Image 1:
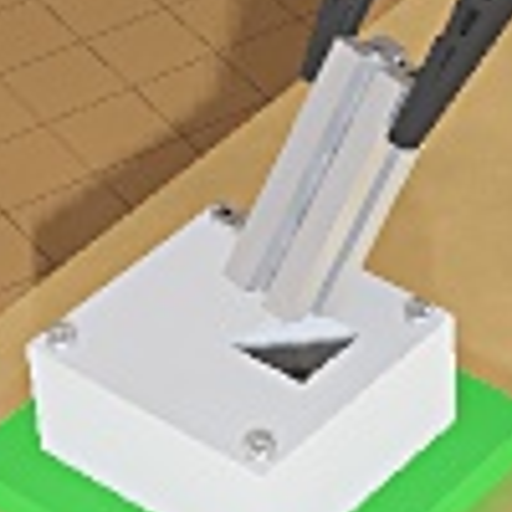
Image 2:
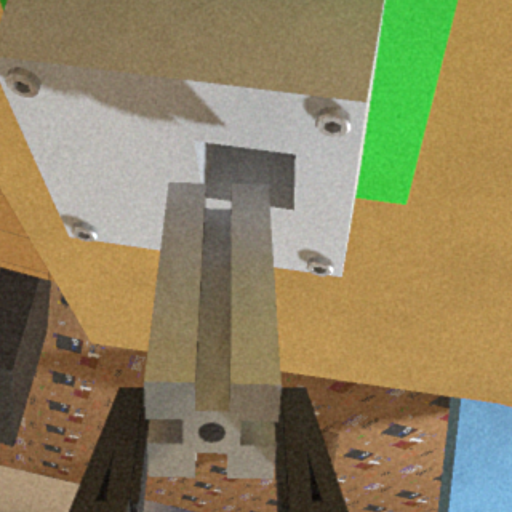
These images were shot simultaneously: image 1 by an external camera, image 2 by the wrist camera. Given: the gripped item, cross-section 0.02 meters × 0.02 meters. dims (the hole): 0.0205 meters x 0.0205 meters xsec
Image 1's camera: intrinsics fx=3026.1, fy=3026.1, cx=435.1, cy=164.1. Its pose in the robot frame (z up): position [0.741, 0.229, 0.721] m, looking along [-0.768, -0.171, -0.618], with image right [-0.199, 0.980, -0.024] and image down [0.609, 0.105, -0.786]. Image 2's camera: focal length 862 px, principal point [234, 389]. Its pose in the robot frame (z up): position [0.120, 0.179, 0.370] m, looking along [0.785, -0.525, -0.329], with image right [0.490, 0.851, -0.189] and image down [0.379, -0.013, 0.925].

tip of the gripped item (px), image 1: [278, 294]
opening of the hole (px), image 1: [297, 340]
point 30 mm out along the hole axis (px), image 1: [290, 238]
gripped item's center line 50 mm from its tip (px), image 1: [373, 105]
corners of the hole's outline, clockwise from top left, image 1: [232, 346], [292, 299], [361, 335], [302, 383]
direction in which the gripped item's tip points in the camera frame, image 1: [-0.43, 0.84, 0.33]
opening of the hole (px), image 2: [246, 177]
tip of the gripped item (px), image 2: [217, 227]
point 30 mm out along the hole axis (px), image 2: [218, 304]
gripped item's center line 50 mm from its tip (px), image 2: [213, 384]
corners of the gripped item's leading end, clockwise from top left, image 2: [168, 182], [268, 185], [263, 269], [170, 267]
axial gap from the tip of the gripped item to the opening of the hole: 12.4 mm
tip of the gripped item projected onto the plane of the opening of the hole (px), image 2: [229, 177]
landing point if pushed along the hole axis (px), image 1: [281, 336]
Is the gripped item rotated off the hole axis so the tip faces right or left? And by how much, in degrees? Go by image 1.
left, 28°
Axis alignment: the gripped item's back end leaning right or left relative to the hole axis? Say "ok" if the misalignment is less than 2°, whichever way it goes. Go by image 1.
right
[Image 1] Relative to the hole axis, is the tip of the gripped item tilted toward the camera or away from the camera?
toward
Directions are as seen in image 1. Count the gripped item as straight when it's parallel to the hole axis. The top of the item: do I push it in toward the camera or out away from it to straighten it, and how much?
In toward the camera, 15 degrees
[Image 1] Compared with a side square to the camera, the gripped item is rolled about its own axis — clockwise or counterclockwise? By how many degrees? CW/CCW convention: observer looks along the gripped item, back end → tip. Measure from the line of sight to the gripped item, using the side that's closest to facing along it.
clockwise, 29°
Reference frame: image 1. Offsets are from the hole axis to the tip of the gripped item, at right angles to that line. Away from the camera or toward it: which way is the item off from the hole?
away
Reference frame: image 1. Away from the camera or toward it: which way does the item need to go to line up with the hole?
toward
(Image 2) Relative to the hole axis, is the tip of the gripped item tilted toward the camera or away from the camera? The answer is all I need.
away
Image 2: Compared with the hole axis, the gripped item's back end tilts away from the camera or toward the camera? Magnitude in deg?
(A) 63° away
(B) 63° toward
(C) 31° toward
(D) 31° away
C
